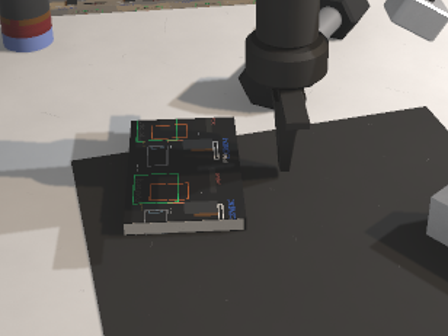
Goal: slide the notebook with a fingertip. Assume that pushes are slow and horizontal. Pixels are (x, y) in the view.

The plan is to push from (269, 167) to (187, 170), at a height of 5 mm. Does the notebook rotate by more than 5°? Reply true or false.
false
